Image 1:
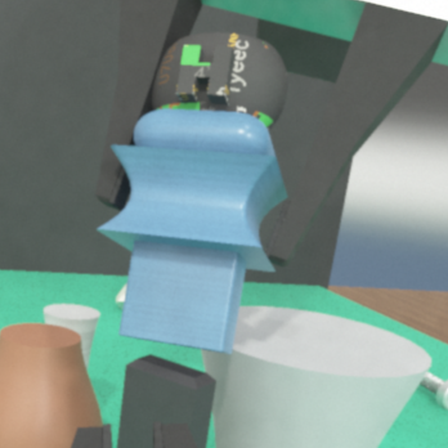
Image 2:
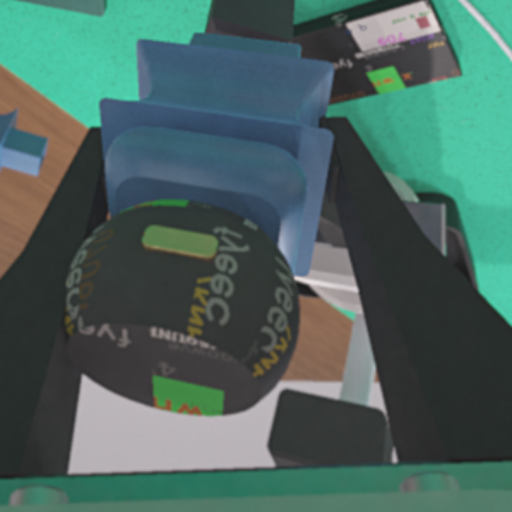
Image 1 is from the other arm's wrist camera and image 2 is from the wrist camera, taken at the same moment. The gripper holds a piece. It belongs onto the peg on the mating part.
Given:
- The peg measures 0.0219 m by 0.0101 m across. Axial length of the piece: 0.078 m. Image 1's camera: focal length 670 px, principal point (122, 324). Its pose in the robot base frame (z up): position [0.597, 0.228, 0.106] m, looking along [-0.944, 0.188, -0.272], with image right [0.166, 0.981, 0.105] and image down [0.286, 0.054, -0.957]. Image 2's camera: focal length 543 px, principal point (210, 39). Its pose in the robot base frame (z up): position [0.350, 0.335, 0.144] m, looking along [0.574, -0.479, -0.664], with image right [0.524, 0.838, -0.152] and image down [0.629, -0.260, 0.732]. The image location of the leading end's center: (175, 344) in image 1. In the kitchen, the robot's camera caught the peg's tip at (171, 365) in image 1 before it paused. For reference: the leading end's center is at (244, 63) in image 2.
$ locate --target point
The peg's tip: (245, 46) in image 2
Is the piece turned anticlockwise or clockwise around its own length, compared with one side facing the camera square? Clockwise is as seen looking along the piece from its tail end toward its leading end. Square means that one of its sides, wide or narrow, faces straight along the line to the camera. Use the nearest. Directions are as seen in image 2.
anticlockwise
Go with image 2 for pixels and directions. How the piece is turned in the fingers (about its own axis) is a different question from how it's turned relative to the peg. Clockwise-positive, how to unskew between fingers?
-4°
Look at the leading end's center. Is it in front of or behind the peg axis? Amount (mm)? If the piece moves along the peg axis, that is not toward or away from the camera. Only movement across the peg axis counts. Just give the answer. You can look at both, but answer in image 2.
0 mm
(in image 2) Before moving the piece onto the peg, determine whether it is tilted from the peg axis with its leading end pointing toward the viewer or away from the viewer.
away
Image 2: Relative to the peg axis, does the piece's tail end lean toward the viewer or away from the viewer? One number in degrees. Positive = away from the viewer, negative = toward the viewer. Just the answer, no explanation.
-17
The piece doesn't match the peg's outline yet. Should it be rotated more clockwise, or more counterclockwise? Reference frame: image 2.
It should be rotated more clockwise.
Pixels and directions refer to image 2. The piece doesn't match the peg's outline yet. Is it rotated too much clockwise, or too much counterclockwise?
It's rotated too much counterclockwise.
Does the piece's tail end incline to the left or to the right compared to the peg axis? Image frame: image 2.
left
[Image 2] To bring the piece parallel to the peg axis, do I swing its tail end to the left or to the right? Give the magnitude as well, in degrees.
right, 4°
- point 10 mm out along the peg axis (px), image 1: (176, 328)
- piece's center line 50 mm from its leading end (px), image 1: (207, 155)
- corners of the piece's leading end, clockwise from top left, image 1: (117, 335), (222, 352), (232, 354), (134, 338)
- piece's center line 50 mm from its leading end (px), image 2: (204, 212)
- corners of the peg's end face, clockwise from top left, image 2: (216, 29), (281, 49), (273, 62), (210, 44)
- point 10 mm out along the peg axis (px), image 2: (241, 76)
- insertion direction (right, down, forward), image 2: [0.15, -0.73, 0.66]
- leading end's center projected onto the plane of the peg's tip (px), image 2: (247, 46)
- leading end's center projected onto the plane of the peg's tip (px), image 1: (172, 365)
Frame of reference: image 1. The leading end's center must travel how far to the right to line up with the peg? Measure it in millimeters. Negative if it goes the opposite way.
0
